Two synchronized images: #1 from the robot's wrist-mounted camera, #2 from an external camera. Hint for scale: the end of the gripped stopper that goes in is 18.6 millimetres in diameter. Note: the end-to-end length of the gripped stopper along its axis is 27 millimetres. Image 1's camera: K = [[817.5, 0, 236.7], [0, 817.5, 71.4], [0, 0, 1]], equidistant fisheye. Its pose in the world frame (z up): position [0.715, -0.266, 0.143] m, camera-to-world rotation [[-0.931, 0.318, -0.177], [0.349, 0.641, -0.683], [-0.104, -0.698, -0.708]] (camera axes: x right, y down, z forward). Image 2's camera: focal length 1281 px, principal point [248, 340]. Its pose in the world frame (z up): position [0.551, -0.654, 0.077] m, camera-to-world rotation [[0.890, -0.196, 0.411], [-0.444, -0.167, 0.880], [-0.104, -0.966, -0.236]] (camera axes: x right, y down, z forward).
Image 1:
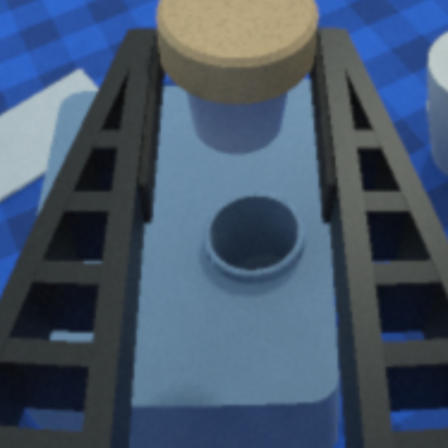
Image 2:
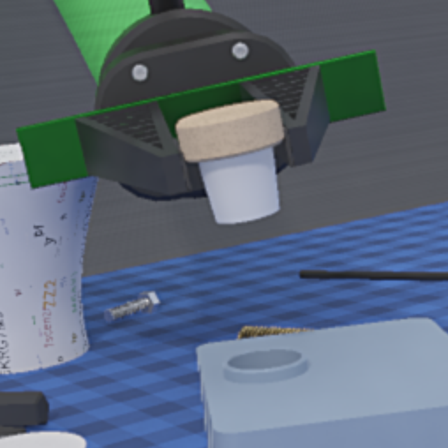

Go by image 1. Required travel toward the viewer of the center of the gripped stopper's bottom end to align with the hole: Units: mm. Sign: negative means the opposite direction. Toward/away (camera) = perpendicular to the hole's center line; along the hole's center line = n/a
-1
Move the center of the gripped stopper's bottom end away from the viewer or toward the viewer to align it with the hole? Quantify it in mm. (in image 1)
away, 1 mm
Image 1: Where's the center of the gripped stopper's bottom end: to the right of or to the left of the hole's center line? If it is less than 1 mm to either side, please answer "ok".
ok
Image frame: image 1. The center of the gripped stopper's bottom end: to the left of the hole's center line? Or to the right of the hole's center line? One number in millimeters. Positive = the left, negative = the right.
0
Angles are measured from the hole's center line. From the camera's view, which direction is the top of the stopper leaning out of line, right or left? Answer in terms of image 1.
Right
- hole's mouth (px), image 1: [253, 232]
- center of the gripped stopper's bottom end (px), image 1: [237, 120]
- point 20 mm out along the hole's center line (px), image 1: [244, 177]
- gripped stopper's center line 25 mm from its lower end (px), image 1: [237, 14]
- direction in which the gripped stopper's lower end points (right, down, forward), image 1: [0.00, 0.72, 0.69]
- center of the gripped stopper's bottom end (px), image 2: [247, 214]
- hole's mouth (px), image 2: [264, 359]
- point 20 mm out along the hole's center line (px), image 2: [256, 284]
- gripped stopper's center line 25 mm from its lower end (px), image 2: [227, 117]
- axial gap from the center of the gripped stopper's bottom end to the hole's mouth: 38 mm
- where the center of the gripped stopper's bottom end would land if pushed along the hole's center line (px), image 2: [263, 358]
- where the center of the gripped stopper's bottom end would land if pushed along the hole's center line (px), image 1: [255, 234]
